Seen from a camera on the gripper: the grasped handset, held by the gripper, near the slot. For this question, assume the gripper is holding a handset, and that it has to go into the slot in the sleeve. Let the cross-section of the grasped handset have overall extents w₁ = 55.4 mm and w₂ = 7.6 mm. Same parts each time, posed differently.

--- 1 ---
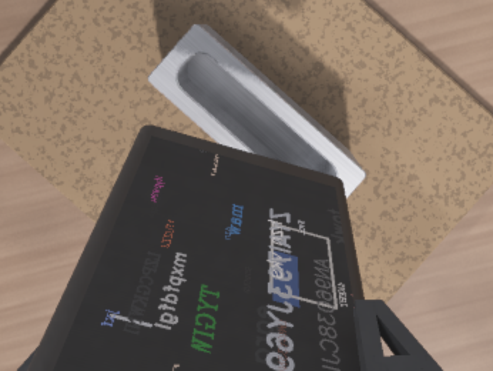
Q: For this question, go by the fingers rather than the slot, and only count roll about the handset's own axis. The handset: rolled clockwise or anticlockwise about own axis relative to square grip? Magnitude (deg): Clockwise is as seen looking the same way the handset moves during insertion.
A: clockwise, 18 deg

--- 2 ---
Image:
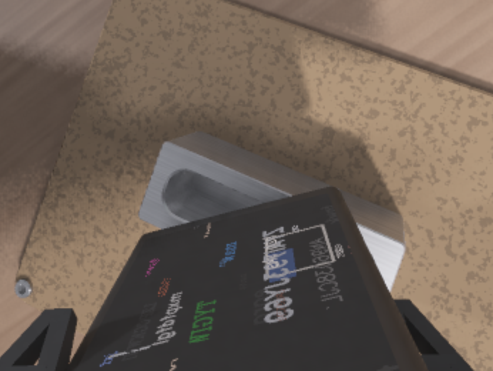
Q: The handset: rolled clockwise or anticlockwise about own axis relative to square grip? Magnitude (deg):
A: anticlockwise, 13 deg

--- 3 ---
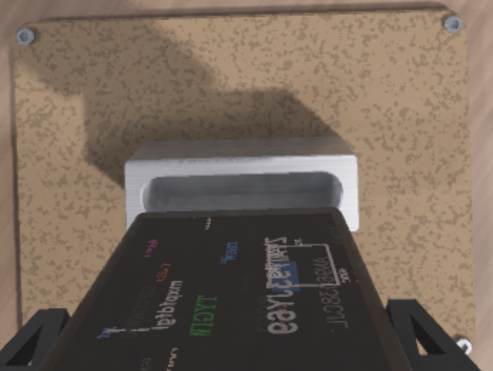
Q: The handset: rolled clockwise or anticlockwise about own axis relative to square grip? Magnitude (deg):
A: 0 deg

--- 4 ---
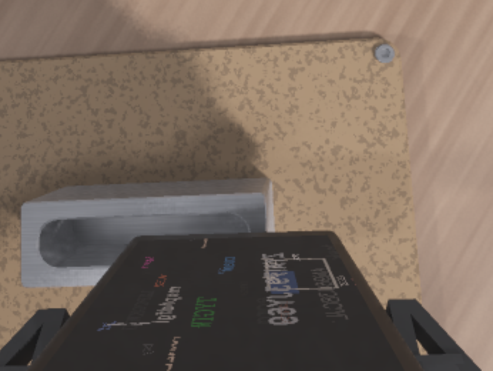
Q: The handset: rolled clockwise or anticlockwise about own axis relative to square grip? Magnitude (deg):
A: 0 deg

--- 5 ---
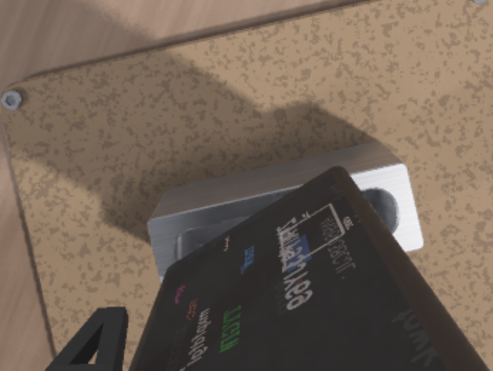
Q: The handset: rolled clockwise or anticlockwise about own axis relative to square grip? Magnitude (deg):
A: anticlockwise, 29 deg

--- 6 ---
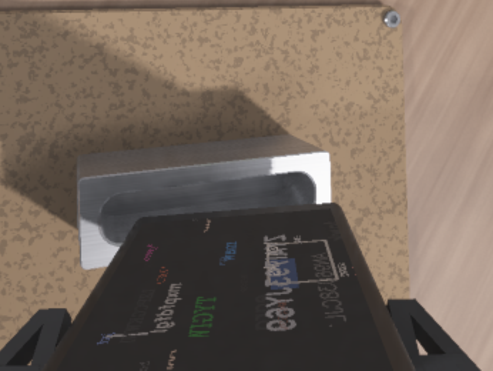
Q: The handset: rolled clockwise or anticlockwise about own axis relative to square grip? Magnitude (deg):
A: anticlockwise, 3 deg

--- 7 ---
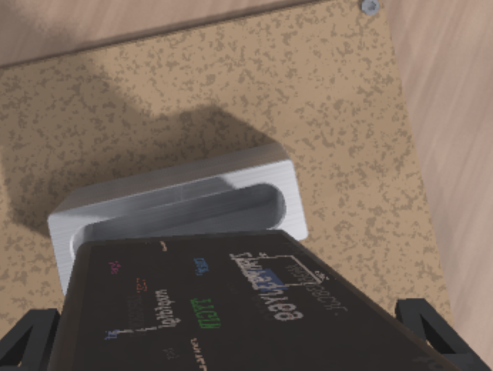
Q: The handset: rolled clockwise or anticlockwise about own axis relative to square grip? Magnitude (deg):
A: clockwise, 2 deg

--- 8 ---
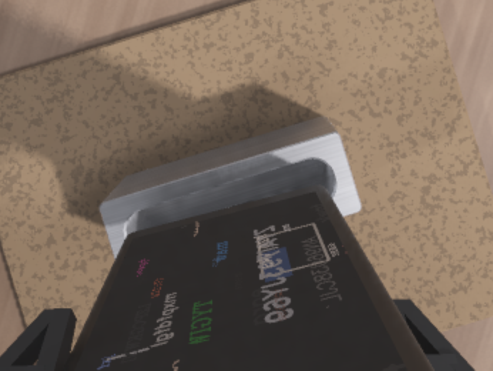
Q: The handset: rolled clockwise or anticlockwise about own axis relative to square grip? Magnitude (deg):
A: anticlockwise, 12 deg
